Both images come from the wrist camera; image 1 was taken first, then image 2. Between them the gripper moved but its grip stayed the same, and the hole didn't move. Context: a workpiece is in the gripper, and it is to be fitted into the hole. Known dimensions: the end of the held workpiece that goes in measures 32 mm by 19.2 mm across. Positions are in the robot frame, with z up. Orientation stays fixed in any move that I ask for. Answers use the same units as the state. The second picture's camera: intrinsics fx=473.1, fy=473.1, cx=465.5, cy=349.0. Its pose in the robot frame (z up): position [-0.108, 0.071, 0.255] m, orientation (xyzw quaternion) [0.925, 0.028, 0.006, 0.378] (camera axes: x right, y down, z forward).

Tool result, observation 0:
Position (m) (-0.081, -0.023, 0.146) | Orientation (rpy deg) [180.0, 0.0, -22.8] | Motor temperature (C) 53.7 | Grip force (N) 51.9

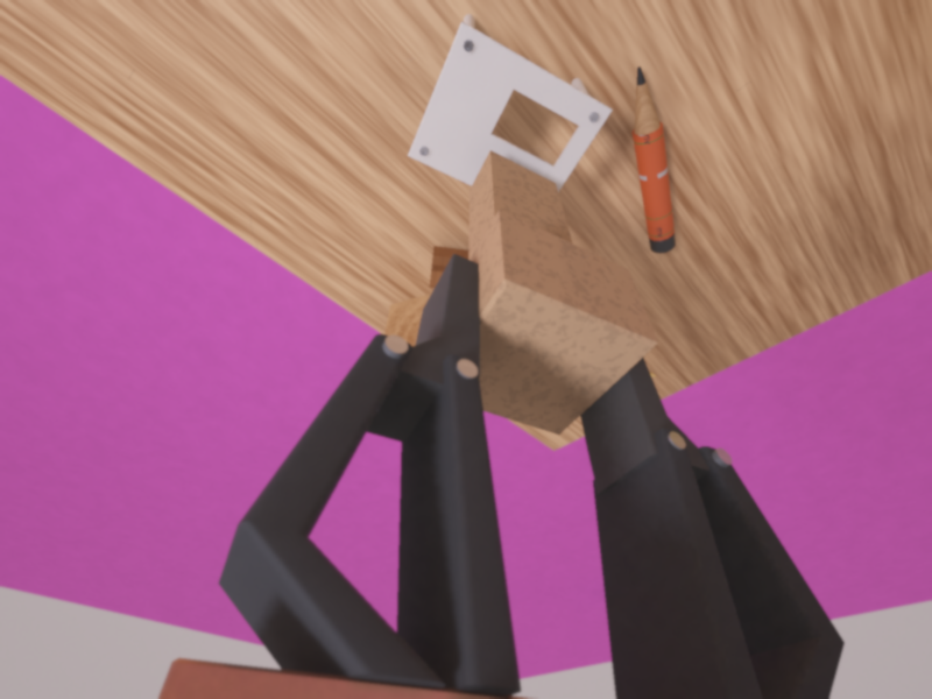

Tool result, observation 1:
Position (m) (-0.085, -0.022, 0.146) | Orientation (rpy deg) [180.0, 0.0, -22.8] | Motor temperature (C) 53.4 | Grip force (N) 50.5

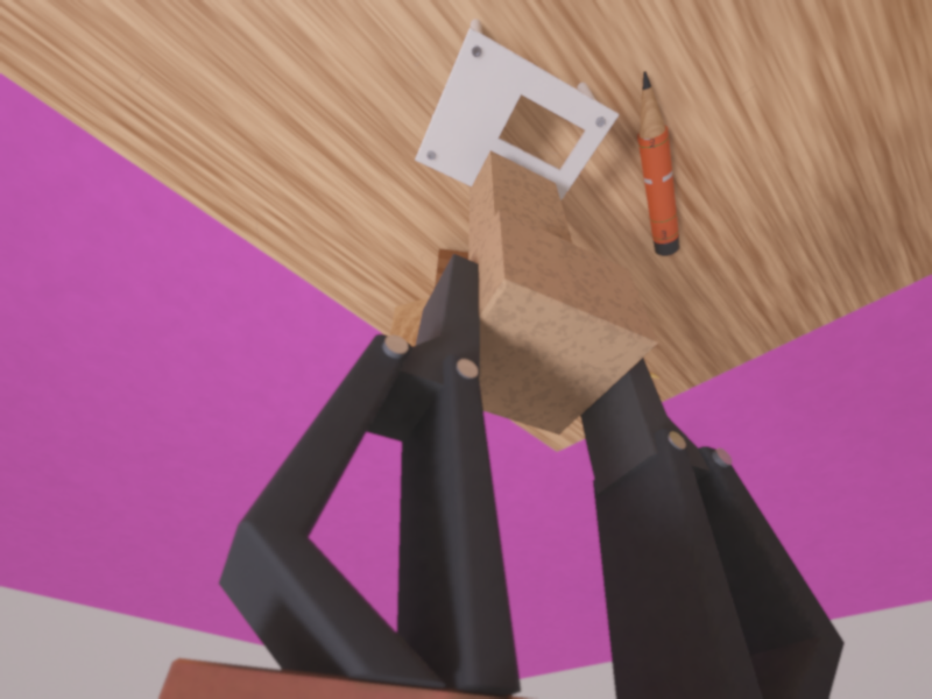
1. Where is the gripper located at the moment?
(-0.085, -0.022, 0.146)
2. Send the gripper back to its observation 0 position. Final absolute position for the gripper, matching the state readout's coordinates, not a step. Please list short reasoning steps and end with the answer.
Now at (-0.085, -0.022, 0.146)
Move by (0.004, -0.001, 0.000)
x: -0.085 + 0.004 = -0.081
y: -0.022 - 0.001 = -0.023
z: 0.146 + 0.000 = 0.146
So: (-0.081, -0.023, 0.146)
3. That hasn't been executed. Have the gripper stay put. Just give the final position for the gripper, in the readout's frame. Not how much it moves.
(-0.085, -0.022, 0.146)
